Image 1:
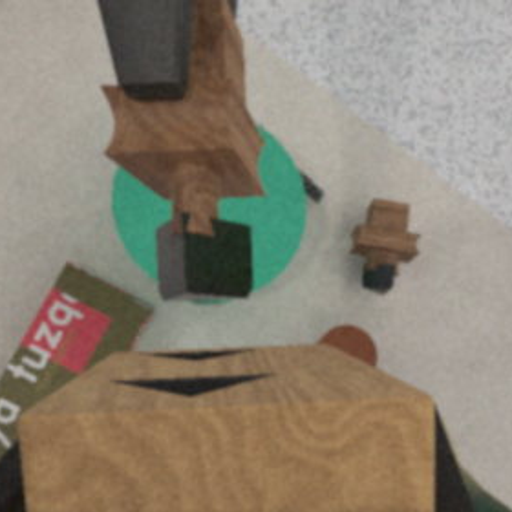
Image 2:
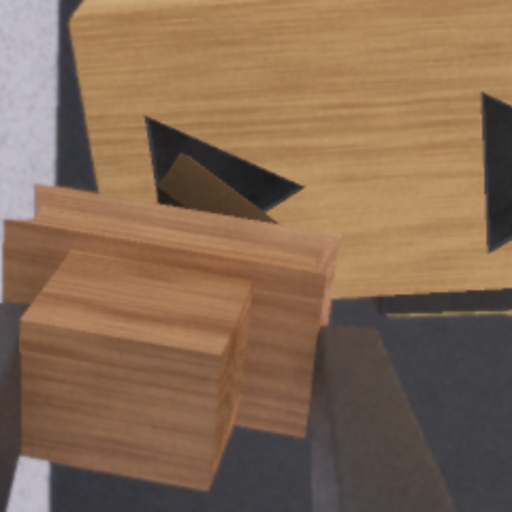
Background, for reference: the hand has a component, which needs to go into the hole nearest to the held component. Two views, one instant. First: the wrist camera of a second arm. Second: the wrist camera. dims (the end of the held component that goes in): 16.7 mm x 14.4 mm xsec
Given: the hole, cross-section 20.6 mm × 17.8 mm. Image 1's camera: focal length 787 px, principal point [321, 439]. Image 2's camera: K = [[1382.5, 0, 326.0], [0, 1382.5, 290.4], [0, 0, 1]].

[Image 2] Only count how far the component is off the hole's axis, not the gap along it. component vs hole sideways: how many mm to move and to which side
2.2 mm, left
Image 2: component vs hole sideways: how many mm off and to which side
2.2 mm, right
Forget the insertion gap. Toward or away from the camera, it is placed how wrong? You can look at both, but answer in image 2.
Too much toward the camera
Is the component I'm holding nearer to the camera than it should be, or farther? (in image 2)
It's nearer than it should be.
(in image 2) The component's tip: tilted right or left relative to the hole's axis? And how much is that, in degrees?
right, 5.7 degrees
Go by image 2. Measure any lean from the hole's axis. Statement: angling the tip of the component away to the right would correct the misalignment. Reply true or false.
false
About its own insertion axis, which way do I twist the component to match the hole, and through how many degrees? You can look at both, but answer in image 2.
Counterclockwise, through 11.9 degrees.
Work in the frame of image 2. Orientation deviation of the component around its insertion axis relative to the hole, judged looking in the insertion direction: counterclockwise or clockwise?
clockwise
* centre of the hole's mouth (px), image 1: [199, 354]
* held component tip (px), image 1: [199, 297]
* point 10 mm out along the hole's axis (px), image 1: [195, 295]
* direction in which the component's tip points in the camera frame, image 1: [0.03, 1.00, 0.09]
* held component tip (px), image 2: [218, 217]
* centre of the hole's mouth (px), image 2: [206, 193]
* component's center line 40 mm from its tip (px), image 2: [128, 384]
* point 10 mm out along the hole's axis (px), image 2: [196, 226]
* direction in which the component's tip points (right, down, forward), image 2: [0.14, -0.44, 0.89]
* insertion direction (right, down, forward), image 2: [0.04, -0.45, 0.89]
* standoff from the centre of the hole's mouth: 9.6 mm
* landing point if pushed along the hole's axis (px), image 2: [226, 187]
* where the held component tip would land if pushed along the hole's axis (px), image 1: [203, 355]
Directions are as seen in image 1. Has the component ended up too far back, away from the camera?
No
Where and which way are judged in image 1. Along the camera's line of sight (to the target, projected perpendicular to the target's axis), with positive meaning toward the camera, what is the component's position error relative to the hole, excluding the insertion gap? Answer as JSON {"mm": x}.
{"mm": 2.7}
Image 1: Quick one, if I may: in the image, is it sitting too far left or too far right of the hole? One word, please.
right
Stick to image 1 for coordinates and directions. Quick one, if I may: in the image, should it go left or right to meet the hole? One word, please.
left
